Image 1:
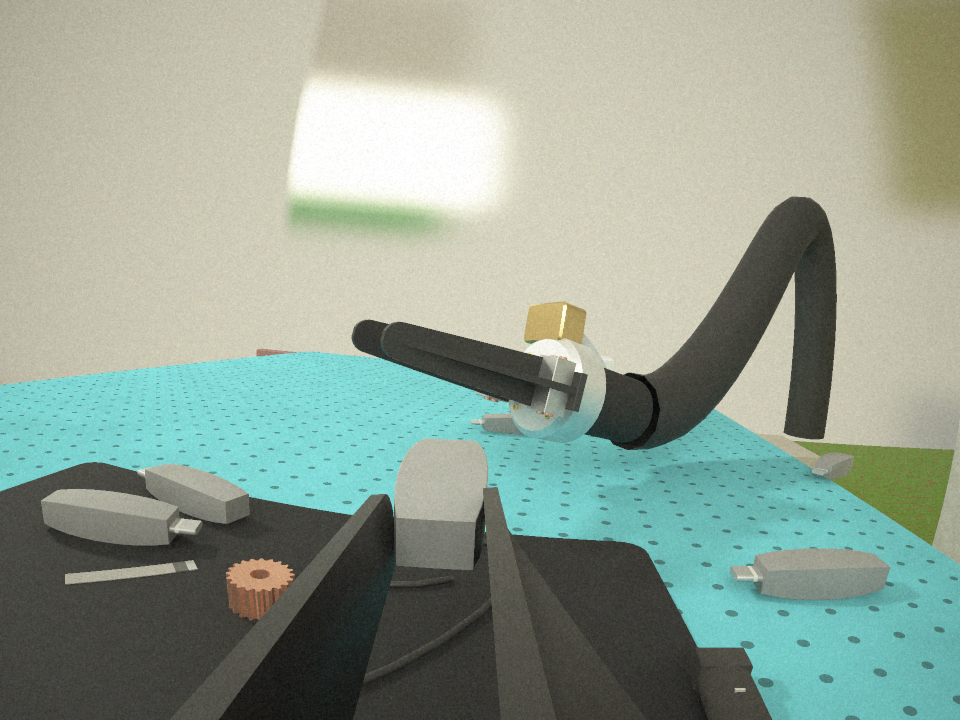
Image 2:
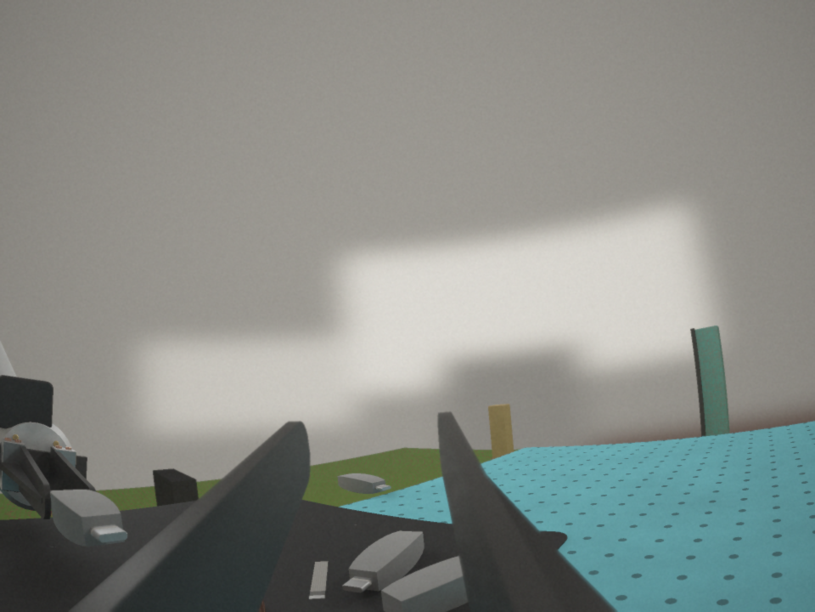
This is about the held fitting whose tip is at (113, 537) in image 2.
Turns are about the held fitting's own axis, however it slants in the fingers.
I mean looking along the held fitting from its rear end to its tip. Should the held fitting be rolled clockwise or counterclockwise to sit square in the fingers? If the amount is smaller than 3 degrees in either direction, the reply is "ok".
counterclockwise

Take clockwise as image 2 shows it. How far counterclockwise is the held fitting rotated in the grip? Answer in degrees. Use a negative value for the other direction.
7.0

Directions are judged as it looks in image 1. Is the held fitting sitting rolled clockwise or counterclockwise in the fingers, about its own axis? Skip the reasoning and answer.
clockwise
